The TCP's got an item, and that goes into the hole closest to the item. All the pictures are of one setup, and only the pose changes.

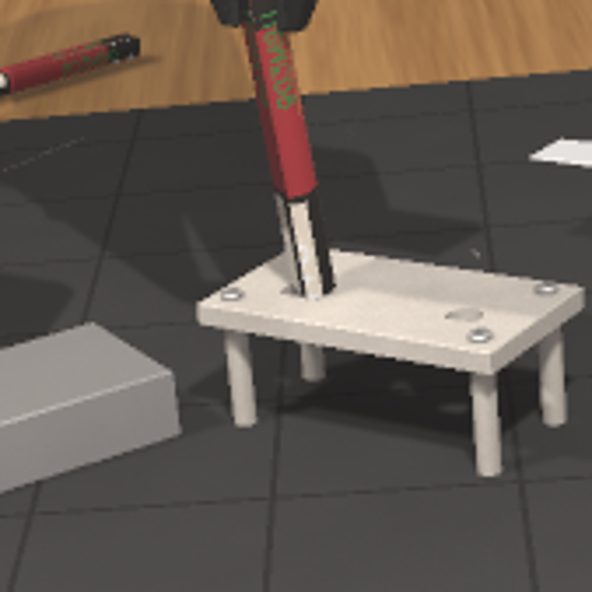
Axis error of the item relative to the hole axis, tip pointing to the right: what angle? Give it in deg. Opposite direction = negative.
+4.8
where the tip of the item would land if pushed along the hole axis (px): (312, 291)
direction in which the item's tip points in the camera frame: [0.20, 0.87, 0.44]
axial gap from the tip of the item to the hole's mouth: 0.7 mm

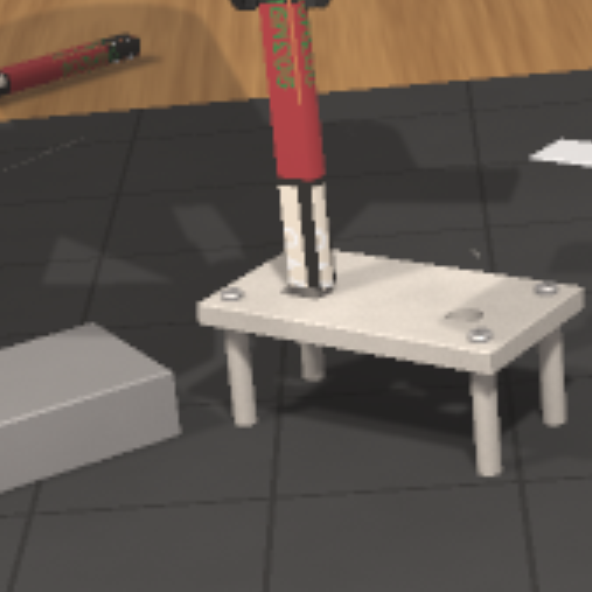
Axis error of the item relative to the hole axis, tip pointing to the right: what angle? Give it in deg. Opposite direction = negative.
+0.6
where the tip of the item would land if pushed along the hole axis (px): (313, 290)
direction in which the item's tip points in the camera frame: [0.13, 0.94, 0.32]
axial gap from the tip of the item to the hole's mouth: 1.9 mm

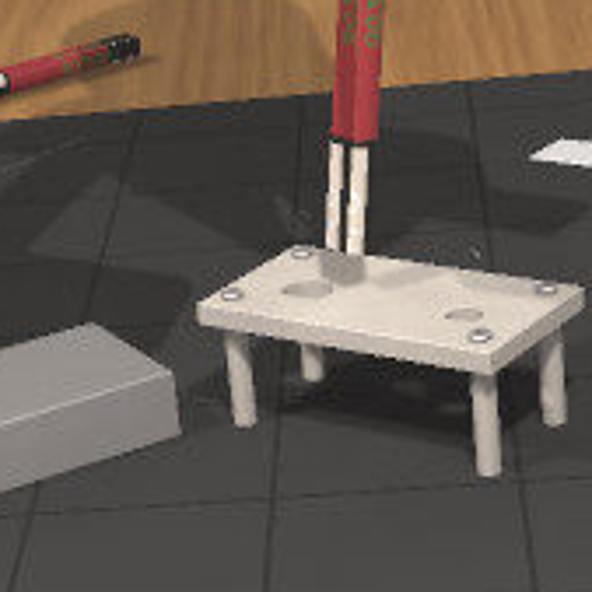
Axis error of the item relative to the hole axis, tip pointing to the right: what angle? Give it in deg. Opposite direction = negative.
-8.0
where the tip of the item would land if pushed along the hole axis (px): (351, 291)
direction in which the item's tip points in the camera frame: [-0.03, 0.97, 0.26]
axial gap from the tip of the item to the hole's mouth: 9.8 mm

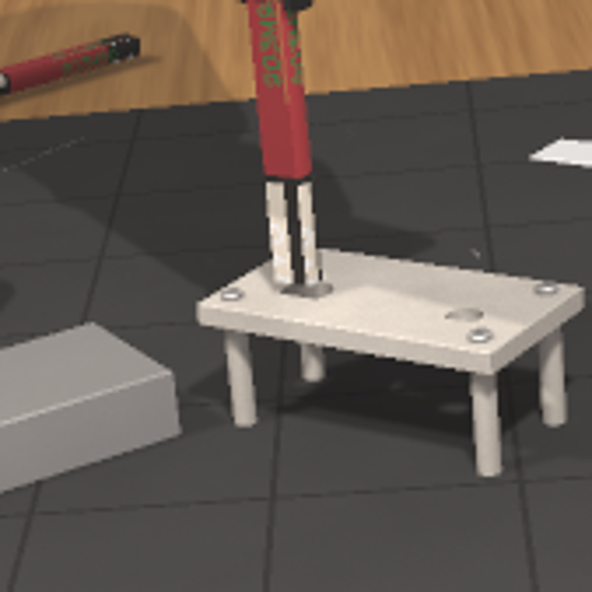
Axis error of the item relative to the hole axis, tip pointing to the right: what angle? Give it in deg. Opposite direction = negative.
0.0
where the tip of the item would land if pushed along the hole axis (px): (300, 294)
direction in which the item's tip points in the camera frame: [0.12, 0.93, 0.36]
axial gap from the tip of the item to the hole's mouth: 3.5 mm

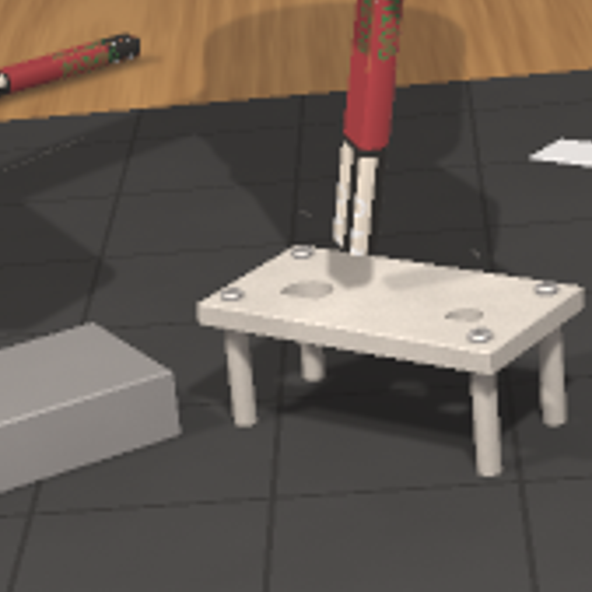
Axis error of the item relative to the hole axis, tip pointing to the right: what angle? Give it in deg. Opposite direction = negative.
-9.7
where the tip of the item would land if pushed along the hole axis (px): (358, 292)
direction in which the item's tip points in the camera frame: [-0.05, 0.88, 0.47]
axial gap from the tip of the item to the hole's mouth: 10.9 mm

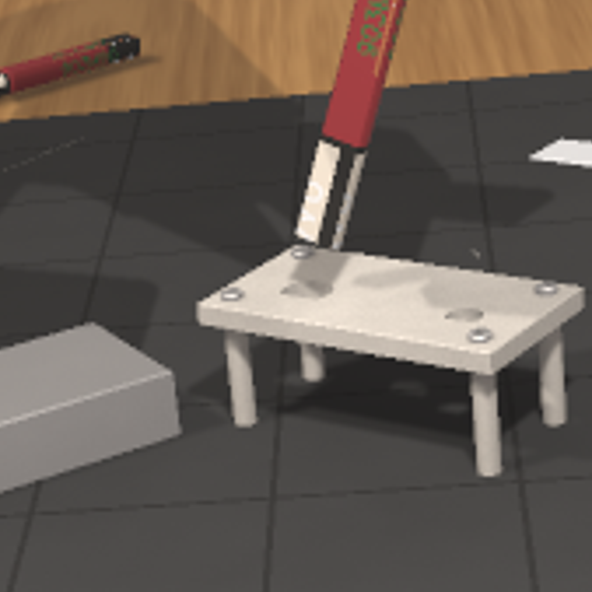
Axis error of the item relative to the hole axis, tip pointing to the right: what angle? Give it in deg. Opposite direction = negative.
-17.8
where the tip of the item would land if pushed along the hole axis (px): (324, 293)
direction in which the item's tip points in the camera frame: [-0.18, 0.85, 0.49]
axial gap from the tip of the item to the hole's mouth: 12.9 mm
